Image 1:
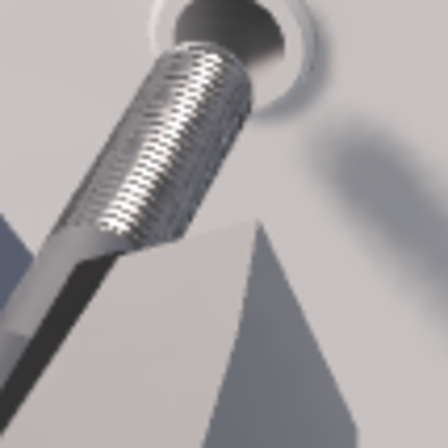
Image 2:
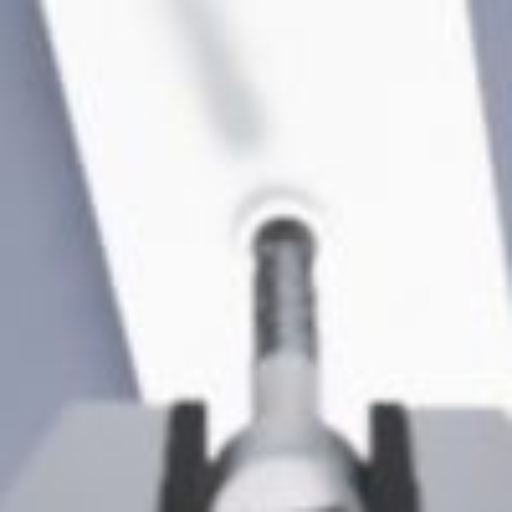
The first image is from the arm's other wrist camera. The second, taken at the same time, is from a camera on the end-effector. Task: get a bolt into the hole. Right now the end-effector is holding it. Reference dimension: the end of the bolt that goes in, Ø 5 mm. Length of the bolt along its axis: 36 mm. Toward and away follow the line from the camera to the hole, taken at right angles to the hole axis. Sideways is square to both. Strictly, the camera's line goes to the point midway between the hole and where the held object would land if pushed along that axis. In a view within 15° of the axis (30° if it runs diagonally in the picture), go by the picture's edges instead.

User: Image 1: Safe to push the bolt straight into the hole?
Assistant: Yes. It's lined up and straight, so guide it straight in.
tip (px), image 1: (204, 86)
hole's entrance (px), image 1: (229, 42)
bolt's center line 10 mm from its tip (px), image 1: (148, 181)
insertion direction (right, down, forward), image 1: [0.02, -0.46, 0.89]
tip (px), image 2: (284, 272)
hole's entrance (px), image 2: (284, 247)
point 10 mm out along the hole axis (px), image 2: (285, 300)
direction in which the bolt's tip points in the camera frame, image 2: [-0.02, -0.46, 0.89]
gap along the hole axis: 5 mm
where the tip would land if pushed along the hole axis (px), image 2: (284, 247)
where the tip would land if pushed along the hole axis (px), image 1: (229, 43)
